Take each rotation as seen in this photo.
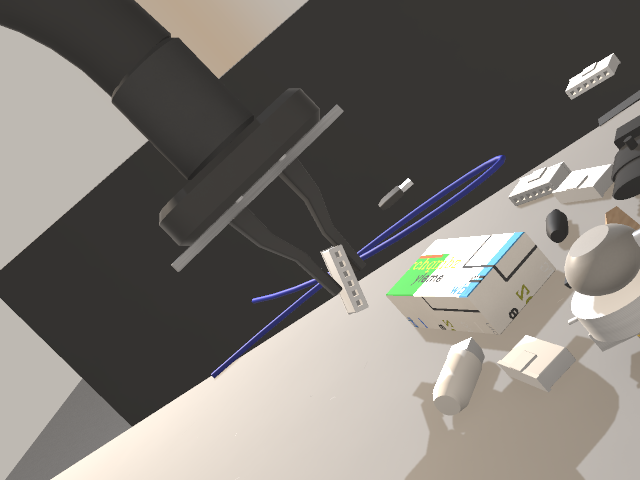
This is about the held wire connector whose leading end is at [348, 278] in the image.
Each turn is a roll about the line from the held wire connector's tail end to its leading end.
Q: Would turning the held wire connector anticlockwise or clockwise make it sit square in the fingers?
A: Anticlockwise
